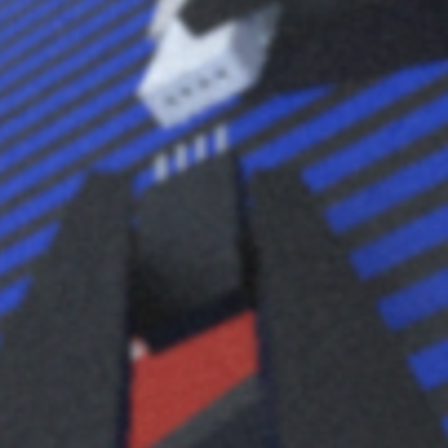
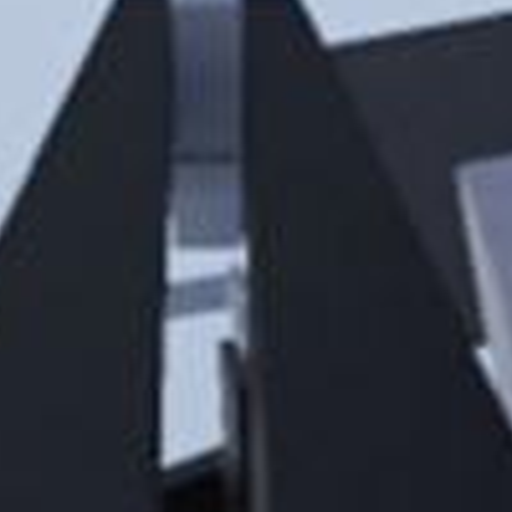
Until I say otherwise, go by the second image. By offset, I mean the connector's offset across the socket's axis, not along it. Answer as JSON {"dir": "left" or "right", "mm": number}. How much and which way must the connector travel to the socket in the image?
{"dir": "left", "mm": 3}
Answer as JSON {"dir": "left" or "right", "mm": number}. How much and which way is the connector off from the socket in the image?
{"dir": "right", "mm": 3}
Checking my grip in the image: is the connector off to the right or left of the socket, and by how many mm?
Right, 3 mm
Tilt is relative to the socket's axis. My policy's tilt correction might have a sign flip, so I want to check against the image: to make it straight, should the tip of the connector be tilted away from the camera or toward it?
The tip should be tilted toward the camera.
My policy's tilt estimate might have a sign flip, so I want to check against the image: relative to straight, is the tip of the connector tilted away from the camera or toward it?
The tip is tilted away from the camera.
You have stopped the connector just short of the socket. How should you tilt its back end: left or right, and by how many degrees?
Left, 4°
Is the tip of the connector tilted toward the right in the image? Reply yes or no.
no
